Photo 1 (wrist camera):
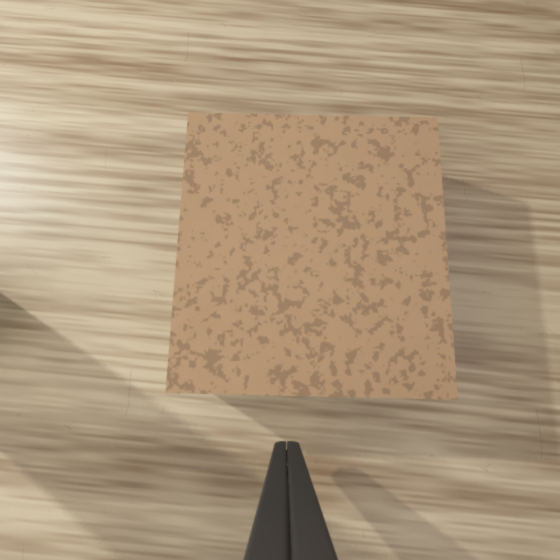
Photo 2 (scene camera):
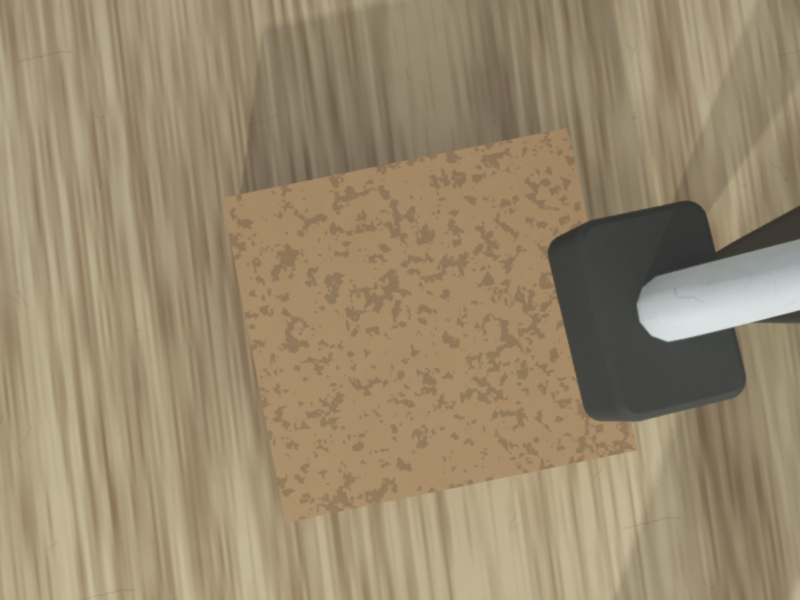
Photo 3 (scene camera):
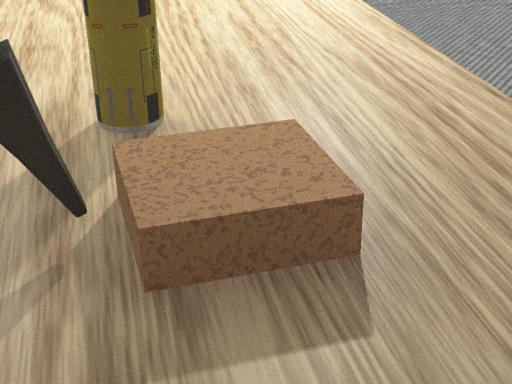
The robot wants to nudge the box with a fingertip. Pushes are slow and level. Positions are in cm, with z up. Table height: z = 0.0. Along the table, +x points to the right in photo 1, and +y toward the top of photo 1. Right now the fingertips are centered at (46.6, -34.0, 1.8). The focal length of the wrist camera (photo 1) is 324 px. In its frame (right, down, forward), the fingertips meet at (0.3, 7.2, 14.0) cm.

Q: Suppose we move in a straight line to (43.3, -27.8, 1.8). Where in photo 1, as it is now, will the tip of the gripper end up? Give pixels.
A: (216, 302)

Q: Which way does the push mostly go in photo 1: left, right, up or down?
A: up

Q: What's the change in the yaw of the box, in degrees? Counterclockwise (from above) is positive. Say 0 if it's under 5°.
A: -25

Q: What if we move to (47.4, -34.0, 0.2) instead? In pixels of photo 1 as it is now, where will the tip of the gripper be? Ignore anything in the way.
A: (304, 435)

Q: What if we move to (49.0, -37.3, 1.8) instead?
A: (345, 531)
